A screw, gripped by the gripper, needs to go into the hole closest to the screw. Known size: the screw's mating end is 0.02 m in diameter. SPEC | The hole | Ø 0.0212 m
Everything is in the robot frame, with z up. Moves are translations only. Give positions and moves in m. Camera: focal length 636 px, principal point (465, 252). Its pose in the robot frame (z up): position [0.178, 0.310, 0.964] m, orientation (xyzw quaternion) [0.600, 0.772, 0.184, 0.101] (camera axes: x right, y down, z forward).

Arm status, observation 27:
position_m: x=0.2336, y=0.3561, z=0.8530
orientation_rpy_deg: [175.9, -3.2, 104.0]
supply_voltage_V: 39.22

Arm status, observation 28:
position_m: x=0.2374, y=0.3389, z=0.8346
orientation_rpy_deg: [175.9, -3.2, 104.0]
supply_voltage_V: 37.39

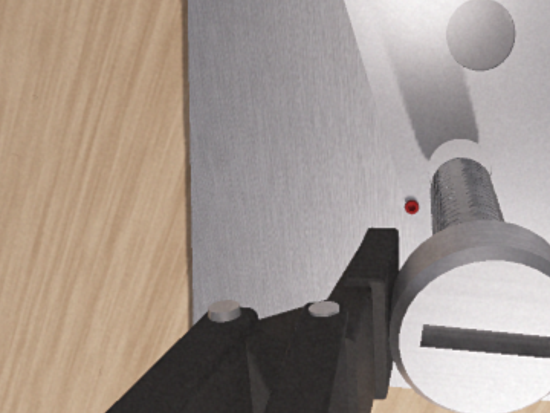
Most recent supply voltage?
37.39 V

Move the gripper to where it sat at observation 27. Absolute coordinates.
x=0.2336, y=0.3561, z=0.8530

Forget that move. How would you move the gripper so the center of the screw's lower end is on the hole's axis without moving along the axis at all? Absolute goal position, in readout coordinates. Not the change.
x=0.2355, y=0.3386, z=0.8346

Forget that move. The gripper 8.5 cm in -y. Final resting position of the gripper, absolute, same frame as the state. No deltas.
x=0.2374, y=0.2539, z=0.8346
